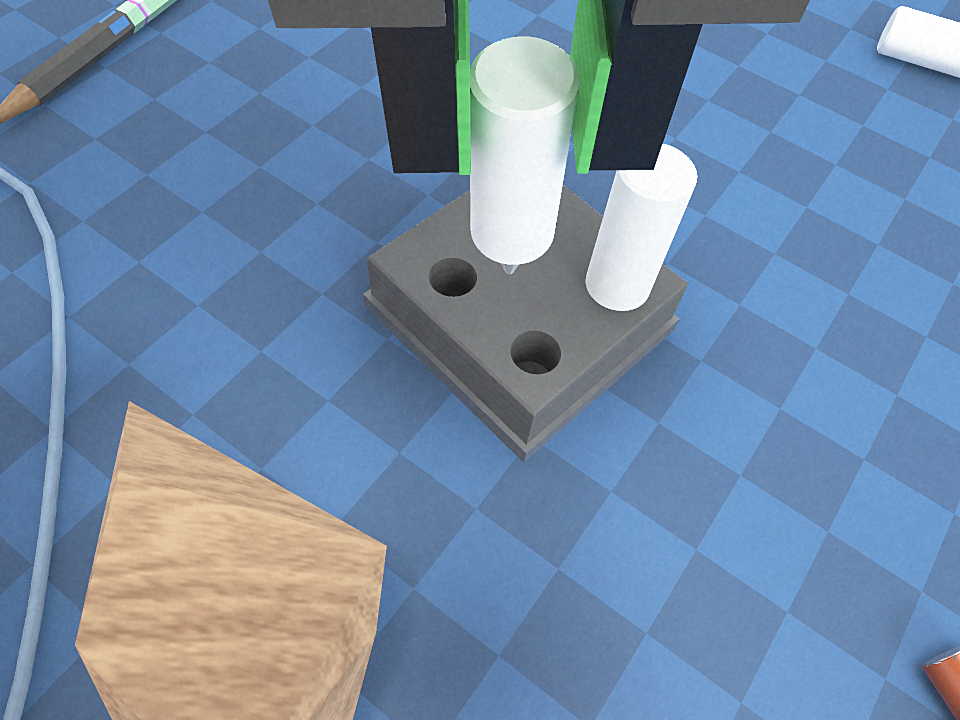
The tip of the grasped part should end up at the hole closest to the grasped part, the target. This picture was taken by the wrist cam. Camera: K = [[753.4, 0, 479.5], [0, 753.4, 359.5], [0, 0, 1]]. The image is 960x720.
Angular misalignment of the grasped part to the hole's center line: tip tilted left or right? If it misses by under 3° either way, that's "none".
none
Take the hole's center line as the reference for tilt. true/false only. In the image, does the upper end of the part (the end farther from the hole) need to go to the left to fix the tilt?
false
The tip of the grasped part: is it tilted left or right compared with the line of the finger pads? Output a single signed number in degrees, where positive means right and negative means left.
0
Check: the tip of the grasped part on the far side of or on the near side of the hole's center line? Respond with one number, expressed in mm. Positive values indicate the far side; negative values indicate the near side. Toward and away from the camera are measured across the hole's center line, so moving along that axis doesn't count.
4
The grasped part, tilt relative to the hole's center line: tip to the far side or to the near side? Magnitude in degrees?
Far side, 7°
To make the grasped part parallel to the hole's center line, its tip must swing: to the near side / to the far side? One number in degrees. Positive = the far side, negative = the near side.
-7
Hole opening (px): (535, 352)
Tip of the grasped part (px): (509, 270)
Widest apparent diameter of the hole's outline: 51 px
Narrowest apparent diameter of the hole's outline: 43 px
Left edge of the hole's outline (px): (510, 347)
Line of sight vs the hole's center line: 32°
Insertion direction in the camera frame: [-0.05, 0.51, 0.86]
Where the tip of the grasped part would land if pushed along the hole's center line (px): (500, 330)
